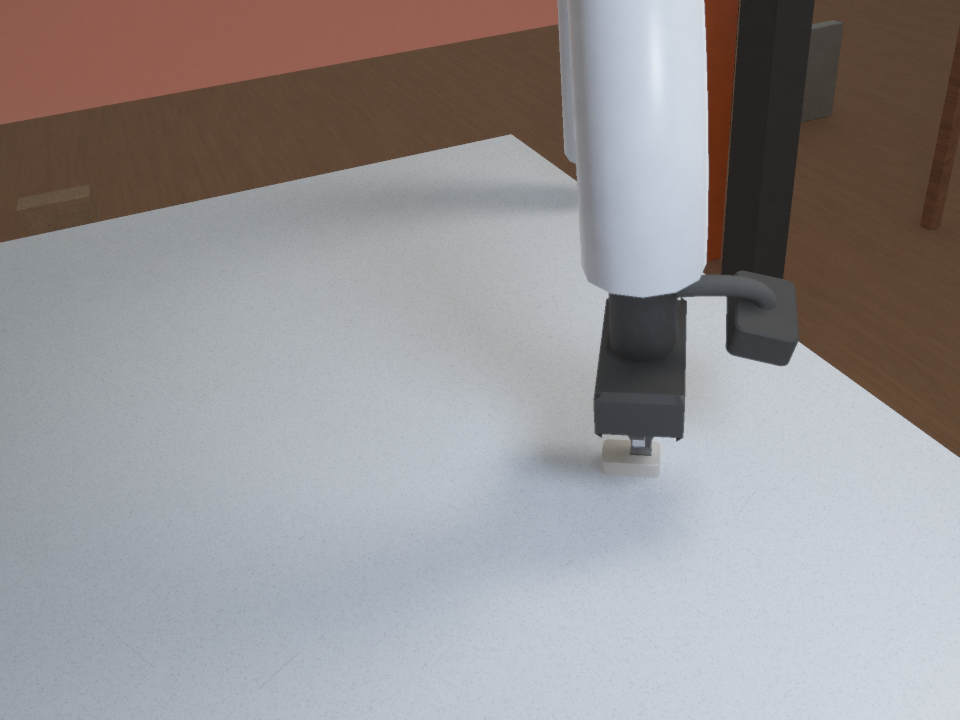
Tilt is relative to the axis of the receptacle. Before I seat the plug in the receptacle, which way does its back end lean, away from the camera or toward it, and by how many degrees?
Toward the camera, by 9 degrees.
